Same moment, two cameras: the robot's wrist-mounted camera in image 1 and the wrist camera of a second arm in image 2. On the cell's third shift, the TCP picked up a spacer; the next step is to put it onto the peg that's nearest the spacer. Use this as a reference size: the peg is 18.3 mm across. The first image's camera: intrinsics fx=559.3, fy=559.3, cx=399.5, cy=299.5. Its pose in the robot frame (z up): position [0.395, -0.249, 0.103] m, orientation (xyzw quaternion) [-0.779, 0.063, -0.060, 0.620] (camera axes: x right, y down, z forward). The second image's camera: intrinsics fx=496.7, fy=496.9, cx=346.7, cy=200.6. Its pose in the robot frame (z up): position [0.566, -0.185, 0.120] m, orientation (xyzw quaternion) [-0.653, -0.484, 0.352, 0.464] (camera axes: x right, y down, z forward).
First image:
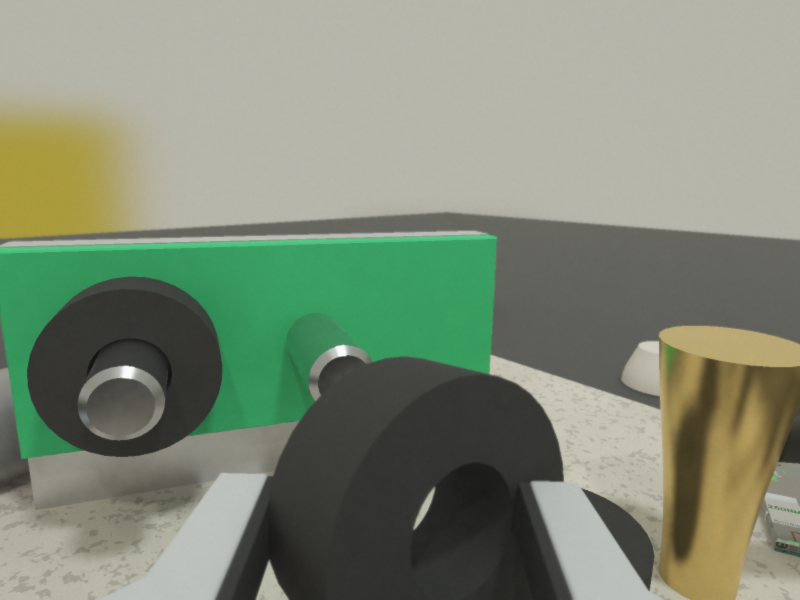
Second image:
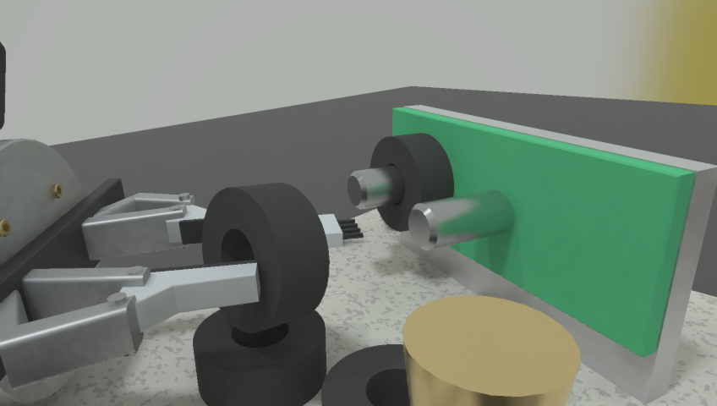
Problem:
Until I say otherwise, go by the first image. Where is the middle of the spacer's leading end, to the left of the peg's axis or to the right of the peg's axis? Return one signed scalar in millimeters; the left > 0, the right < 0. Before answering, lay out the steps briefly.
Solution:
Leading end at (391, 489), peg at (344, 381)
Gap along the axis ≈ 51.8 mm
Pushed straight on, it lands at (324, 384)
Its miss has a component of 20.0 px to the left
Scale that way ≈ 3.78 px/mm
Offset = 20.0 / 3.78 = 5.3 mm
=> +5.3

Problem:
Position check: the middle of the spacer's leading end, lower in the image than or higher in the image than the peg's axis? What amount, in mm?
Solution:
Lower, 0.2 mm

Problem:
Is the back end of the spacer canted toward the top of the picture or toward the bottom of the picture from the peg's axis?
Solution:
Up

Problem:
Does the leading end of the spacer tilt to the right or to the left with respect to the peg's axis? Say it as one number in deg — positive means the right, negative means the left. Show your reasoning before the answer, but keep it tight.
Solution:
Leading end at (391, 489)
10 mm back along its center line: (427, 510)
If it were straight, that would be at (412, 522)
The difference has a component of 17.1 px to the right
At about 5.96 px/mm, that's 17.1 / 5.96 = 2.9 mm
Its back end leans asin(2.9 / 10) = 17° that way, so its leading end points to the left
=> -17
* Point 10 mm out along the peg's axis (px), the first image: (355, 395)
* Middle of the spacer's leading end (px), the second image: (284, 250)
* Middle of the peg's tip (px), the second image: (418, 227)
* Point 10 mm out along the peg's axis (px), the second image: (396, 232)
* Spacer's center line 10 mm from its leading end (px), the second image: (260, 255)
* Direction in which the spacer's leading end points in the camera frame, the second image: [0.72, -0.11, 0.68]
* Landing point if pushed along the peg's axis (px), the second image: (411, 224)

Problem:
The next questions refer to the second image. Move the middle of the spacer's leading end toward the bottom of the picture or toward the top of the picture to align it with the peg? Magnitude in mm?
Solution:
Down, 2.0 mm

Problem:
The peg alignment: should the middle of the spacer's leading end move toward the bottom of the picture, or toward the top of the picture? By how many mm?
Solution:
Down, 2.0 mm
